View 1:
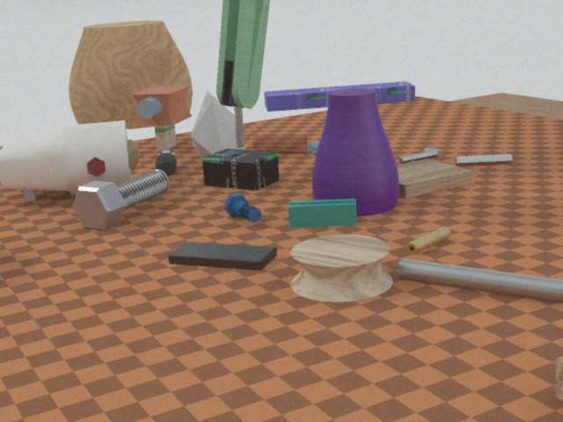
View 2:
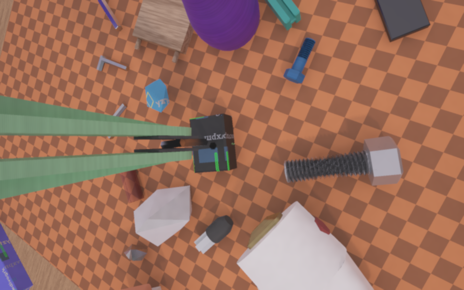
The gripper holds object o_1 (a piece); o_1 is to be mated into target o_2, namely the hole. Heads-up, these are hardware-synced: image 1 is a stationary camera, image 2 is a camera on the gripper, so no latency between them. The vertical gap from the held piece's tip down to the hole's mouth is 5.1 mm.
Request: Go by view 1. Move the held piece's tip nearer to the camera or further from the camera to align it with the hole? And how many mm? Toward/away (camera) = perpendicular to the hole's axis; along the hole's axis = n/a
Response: nearer, 0.8 mm
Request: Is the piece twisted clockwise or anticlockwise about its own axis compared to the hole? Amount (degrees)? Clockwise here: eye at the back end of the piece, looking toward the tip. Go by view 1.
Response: Can't tell exactly from this view: somewhere between 7.0° clockwise and 27.0° anticlockwise. A closer look or another angle would help.
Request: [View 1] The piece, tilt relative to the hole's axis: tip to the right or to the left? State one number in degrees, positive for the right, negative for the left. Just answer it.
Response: -0.8
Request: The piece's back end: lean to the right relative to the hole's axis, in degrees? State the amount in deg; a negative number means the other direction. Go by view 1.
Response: 0.8
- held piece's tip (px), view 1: [240, 147]
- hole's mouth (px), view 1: [234, 155]
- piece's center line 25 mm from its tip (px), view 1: [238, 108]
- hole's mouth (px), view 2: [212, 145]
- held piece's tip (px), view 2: [205, 142]
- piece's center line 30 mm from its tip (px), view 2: [181, 143]
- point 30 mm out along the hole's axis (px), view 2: [192, 146]
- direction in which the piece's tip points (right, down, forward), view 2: [0.38, -0.03, 0.92]
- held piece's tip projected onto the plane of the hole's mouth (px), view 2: [208, 142]
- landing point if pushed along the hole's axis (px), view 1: [241, 154]
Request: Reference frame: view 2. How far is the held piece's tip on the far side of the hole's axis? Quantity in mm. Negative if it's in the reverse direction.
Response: 3.5
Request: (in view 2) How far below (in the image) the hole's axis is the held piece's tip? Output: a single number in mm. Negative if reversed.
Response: -2.8
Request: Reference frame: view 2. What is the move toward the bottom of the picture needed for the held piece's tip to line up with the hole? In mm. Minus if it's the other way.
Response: 2.8
